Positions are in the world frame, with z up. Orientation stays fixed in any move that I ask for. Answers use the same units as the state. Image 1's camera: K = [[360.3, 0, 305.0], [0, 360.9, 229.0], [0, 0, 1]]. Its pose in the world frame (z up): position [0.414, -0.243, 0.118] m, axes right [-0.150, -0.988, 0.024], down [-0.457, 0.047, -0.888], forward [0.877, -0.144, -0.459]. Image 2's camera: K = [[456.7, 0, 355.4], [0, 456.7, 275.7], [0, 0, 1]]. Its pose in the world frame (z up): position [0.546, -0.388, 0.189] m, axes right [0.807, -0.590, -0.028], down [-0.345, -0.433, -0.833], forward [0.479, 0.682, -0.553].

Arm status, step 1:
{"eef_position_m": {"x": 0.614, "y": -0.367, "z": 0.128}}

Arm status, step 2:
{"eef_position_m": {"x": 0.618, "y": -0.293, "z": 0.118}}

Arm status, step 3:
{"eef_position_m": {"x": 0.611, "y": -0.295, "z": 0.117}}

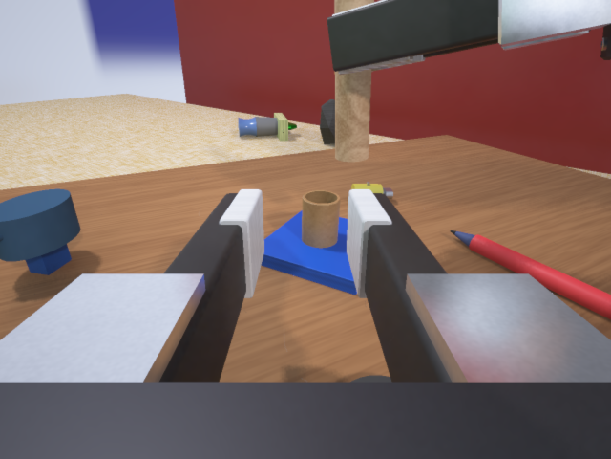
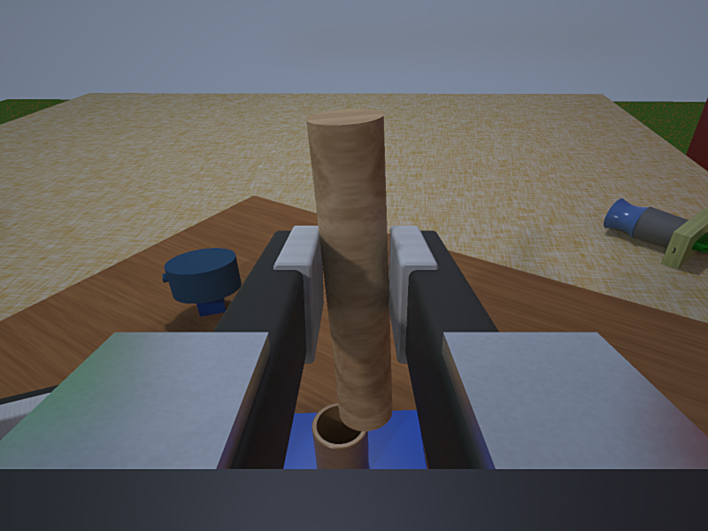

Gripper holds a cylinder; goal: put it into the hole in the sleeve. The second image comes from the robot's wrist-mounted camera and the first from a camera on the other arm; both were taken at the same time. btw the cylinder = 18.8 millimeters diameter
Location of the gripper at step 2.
{"x": 0.618, "y": -0.293, "z": 0.118}
